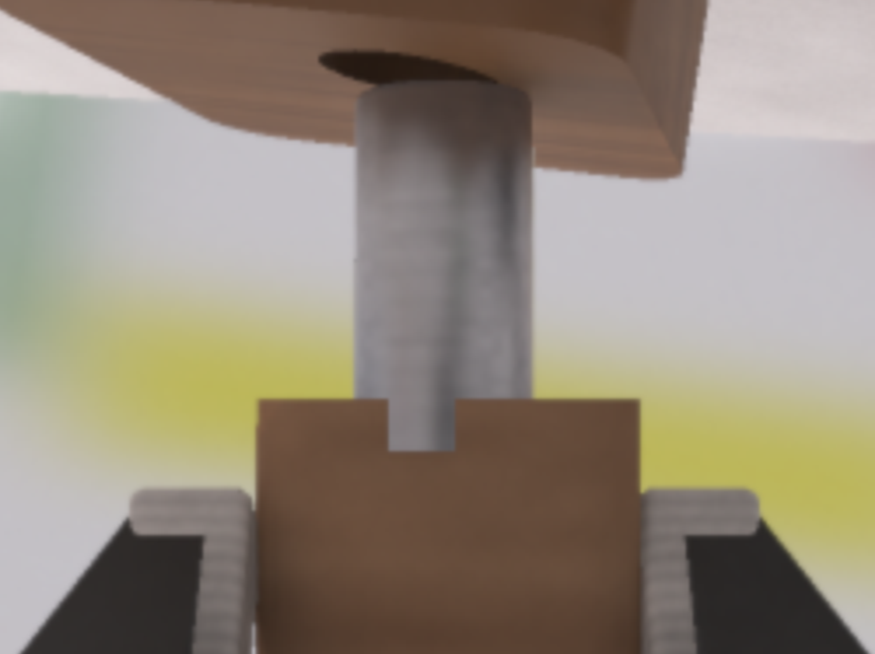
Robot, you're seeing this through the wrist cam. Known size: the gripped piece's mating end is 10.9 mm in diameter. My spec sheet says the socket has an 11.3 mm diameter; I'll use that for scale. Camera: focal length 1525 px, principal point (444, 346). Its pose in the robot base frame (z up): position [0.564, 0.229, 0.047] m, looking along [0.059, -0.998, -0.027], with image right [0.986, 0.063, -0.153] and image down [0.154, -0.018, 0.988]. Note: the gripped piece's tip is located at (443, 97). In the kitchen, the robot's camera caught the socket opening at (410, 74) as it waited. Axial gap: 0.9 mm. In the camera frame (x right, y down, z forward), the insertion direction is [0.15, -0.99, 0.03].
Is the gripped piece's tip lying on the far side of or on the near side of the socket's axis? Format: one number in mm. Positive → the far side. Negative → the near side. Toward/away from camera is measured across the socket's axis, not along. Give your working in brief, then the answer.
Leading end at (443, 97), socket at (410, 74)
Gap along the axis ≈ 0.9 mm
Pushed straight in, it lands at (445, 83)
Its miss has a component of 2.6 px to the far side
Scale that way ≈ 3.24 px/mm
Offset = 2.6 / 3.24 = 0.8 mm
Final answer: 0.8
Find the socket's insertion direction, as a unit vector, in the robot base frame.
[0.00, 0.00, -1.00]
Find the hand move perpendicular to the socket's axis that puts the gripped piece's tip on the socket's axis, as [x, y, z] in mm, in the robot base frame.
[-2.2, 0.7, 0.0]
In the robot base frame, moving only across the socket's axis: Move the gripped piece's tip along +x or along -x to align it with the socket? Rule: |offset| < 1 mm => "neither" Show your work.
Move right ≈ -2.2 mm, along [1.00, 0.02, 0.00]
Move to the far side ≈ -0.8 mm, along [0.02, -1.00, 0.00]
x: -2.2 × 1.0 + -0.8 × 0.02 = -2.2 mm
Final answer: -x
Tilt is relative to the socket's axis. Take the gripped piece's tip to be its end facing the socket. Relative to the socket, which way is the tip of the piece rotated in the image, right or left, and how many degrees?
Left, 9 degrees
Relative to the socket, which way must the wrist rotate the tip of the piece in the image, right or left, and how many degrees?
Right, 9 degrees
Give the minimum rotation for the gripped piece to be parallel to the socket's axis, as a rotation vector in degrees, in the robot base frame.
[1, -9, 0]
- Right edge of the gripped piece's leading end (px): (527, 98)
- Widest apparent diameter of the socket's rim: 185 px
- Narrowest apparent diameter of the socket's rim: 37 px
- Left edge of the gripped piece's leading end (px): (359, 96)
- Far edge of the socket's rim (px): (408, 92)
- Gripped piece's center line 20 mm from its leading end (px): (443, 423)
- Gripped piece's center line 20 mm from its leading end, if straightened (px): (393, 419)
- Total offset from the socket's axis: 2.4 mm
